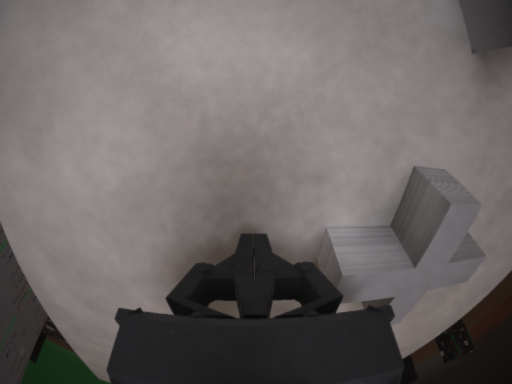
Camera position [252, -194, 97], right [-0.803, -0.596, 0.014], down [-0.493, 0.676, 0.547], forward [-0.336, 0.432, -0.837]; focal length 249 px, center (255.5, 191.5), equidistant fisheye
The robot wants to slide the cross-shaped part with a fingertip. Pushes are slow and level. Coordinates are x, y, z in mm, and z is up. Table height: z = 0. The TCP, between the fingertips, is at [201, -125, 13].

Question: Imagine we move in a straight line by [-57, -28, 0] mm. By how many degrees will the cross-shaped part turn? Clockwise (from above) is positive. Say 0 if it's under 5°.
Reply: 0

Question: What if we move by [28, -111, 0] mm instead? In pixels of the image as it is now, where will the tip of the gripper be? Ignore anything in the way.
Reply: [382, 5]

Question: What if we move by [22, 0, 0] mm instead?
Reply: [215, 225]
